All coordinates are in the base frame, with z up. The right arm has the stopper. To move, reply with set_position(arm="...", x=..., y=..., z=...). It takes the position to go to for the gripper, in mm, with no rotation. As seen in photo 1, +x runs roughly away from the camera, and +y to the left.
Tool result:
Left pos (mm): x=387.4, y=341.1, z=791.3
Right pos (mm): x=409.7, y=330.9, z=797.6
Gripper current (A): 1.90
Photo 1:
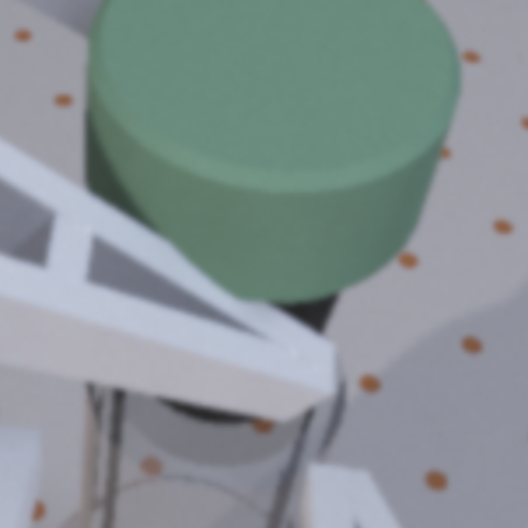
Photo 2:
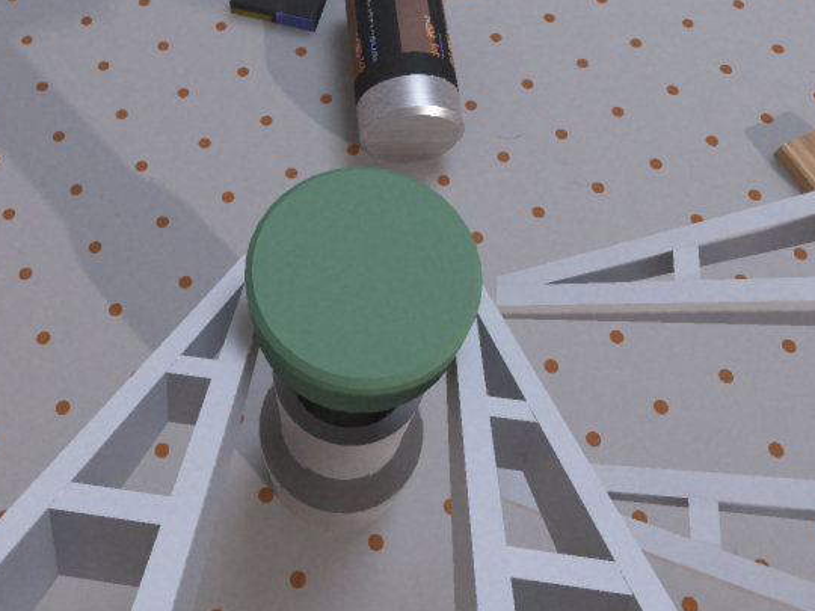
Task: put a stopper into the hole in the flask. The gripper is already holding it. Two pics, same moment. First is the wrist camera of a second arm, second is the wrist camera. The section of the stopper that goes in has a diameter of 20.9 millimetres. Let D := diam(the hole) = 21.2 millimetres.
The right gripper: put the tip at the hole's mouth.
set_position(arm="right", x=409.7, y=330.9, z=792.9)

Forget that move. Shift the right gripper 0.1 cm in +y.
set_position(arm="right", x=409.7, y=331.9, z=797.6)
